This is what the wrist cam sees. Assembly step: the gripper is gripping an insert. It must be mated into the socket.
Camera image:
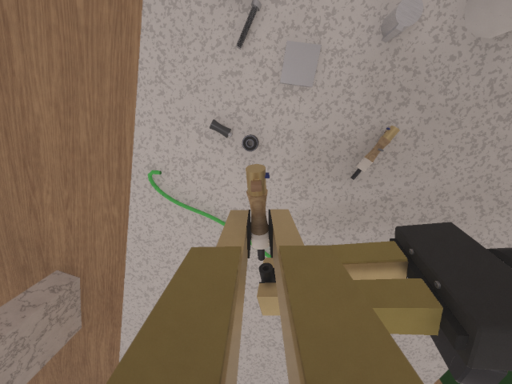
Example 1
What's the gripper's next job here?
Swing the insert's back end 6° to the left and 11° further from the camera, pivoting on its tip. Move the insert 2.0 mm to the right and 5.8 mm further from the camera. Then slide it straight in.
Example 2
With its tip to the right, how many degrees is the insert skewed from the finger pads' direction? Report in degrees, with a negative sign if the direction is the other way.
2
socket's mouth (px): (265, 267)
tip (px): (261, 258)
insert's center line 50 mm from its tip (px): (258, 211)
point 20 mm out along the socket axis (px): (262, 250)
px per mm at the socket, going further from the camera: 0.8
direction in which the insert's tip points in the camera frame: [0.06, 0.85, 0.53]
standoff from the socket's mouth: 16.3 mm
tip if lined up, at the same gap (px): (262, 253)
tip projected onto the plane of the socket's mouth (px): (264, 273)
